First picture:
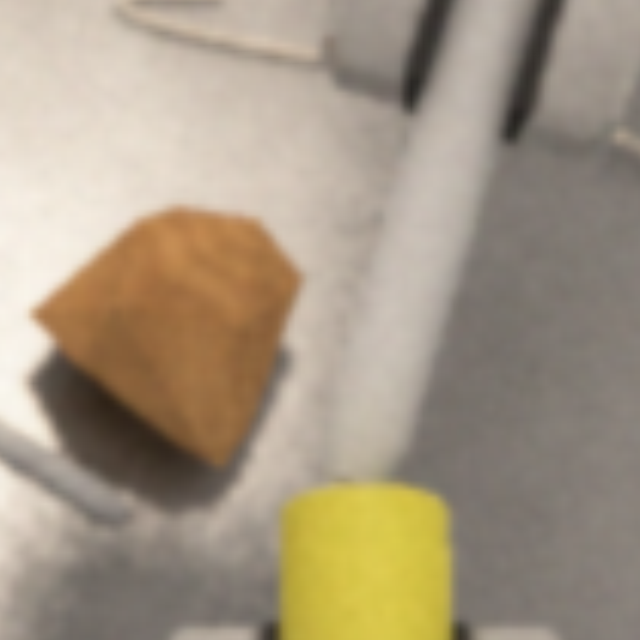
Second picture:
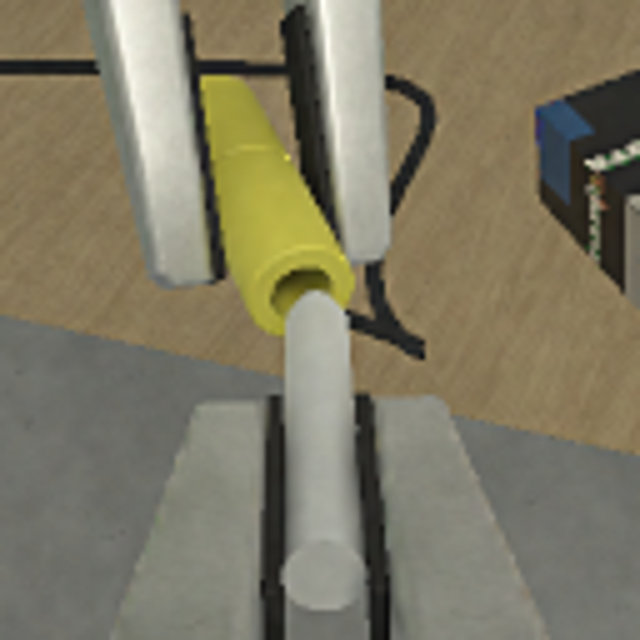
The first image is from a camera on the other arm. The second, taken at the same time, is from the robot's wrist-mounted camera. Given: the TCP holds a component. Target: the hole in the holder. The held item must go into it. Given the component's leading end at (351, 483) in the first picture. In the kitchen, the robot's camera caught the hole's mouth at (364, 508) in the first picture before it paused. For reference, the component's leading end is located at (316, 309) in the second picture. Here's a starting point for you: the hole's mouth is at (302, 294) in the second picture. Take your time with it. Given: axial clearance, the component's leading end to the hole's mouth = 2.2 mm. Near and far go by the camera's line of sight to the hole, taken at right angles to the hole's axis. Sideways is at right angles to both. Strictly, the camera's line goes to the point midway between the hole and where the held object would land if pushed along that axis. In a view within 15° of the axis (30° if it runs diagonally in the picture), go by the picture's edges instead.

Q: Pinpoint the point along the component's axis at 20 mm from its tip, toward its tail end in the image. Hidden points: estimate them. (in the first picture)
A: (428, 225)

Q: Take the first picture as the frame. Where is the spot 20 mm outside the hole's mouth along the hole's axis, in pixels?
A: (363, 256)

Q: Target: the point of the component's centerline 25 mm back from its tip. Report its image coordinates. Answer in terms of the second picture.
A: (319, 420)

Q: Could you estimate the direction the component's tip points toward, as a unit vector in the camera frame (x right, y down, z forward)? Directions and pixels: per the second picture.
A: [-0.02, -0.45, 0.89]

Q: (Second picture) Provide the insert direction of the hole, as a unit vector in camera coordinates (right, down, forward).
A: [-0.30, -0.61, 0.73]

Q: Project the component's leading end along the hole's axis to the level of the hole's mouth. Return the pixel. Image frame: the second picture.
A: (310, 298)

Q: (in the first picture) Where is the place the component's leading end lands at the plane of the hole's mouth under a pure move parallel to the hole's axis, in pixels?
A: (351, 511)

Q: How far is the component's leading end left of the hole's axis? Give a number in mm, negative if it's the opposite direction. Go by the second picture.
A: -0.6

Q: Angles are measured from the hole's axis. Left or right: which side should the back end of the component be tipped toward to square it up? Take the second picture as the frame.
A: Right

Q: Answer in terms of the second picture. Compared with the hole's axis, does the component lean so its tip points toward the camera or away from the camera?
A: away

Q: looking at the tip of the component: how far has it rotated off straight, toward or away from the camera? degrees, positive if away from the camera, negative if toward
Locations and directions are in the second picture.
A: +18°

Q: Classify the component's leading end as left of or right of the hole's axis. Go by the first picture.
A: left

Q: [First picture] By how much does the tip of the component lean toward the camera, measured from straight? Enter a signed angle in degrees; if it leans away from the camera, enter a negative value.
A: -13°

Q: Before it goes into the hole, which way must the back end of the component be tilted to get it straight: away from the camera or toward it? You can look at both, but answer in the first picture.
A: The back end must be tilted 13° away from the camera.
